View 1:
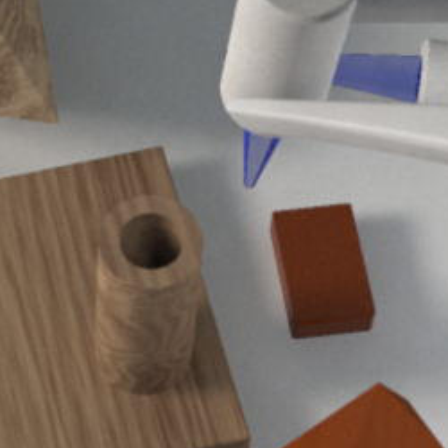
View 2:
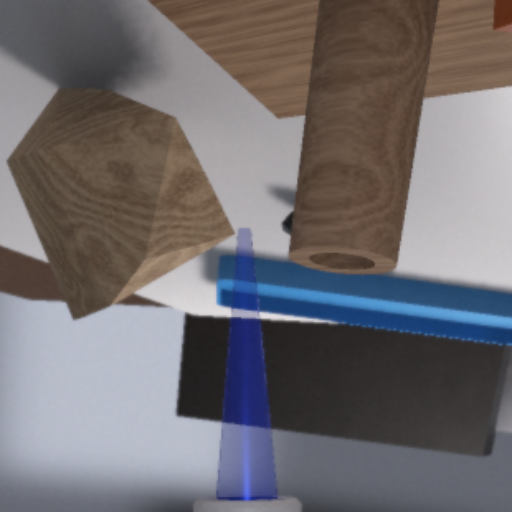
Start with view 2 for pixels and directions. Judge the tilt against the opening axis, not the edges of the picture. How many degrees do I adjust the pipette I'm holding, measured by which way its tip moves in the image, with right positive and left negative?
7.4°
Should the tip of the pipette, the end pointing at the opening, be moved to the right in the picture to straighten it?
Yes
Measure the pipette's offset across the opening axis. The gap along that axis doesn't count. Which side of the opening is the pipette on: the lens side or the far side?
the lens side
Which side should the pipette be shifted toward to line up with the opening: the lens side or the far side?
the far side
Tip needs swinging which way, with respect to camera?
Toward the camera.
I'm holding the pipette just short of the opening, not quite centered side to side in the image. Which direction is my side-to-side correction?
Rightward.
